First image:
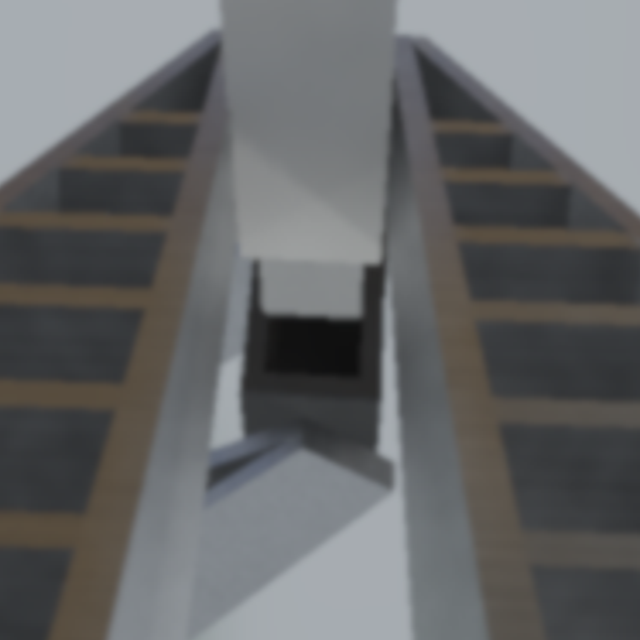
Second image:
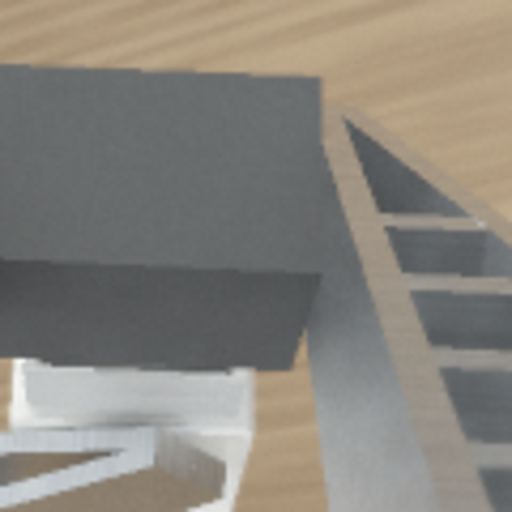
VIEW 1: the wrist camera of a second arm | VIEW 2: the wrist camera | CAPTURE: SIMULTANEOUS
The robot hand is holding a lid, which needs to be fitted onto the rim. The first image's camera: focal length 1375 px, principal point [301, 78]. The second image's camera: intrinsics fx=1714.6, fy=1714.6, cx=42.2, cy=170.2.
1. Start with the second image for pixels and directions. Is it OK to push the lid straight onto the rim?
Yes. It's lined up and straight, so push it straight on.
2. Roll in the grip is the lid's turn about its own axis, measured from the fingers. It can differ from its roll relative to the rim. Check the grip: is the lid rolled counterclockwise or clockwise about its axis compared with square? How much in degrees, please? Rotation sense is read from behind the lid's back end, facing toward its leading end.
0°
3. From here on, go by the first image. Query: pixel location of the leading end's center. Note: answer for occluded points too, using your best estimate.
[317, 291]
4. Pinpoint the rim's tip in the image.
[317, 230]
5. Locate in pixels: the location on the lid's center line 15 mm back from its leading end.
[317, 358]
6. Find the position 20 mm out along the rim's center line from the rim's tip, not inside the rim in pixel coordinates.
[317, 328]
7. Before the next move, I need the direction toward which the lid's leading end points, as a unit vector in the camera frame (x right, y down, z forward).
[-0.01, -0.64, -0.77]
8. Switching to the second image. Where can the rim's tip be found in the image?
[135, 324]
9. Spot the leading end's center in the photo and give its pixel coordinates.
[137, 278]
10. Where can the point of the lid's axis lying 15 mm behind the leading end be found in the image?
[140, 208]
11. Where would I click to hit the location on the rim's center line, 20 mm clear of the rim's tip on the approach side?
[139, 242]
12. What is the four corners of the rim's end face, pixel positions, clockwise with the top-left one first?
[28, 269], [247, 279], [245, 381], [21, 370]
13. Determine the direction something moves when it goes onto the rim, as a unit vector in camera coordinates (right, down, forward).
[0.04, 0.40, 0.92]
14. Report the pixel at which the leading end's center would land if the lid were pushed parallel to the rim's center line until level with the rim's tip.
[135, 324]
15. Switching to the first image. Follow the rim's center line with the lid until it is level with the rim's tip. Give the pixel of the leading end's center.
[317, 230]
